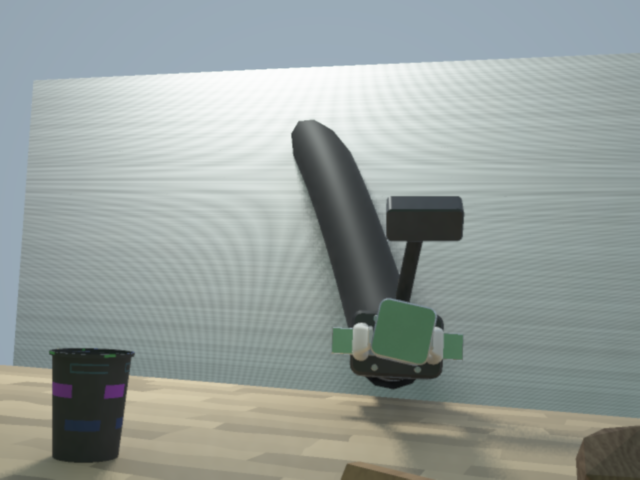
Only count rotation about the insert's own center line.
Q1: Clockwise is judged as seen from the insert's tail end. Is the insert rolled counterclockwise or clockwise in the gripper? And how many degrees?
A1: Counterclockwise, 10°
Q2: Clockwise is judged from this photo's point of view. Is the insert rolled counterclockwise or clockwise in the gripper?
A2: Clockwise
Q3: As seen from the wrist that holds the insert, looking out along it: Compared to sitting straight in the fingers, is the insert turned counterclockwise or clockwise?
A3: Counterclockwise
